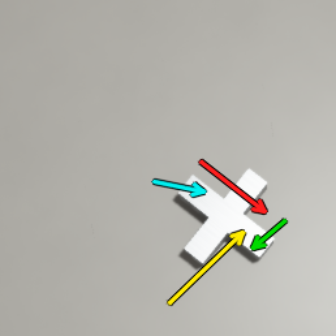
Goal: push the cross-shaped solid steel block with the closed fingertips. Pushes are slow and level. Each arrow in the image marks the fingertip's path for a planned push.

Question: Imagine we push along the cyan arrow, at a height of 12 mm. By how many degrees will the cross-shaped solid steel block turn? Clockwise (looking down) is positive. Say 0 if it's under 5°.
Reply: 15
